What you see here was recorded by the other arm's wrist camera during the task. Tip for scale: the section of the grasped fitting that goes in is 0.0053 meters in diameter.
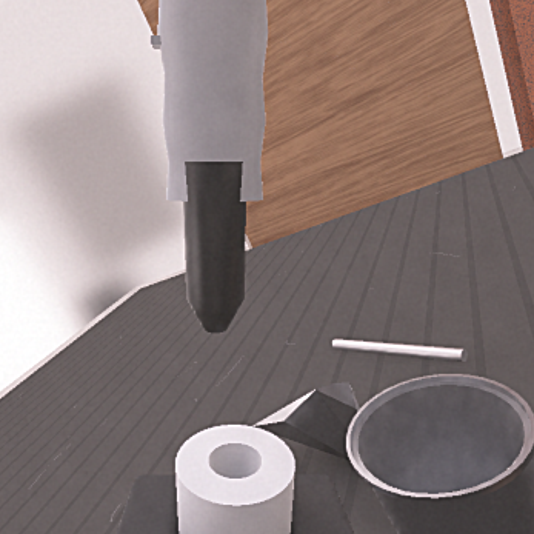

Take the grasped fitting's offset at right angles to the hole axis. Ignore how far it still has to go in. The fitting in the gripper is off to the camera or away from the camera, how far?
To the camera, 2 mm.

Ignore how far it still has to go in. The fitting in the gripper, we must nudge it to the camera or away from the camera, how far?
Away from the camera, 2 mm.

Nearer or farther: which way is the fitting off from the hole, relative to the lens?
Nearer

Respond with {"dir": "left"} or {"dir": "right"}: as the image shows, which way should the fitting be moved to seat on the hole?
{"dir": "right"}

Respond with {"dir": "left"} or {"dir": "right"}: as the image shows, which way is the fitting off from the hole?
{"dir": "left"}

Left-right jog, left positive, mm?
-2 mm
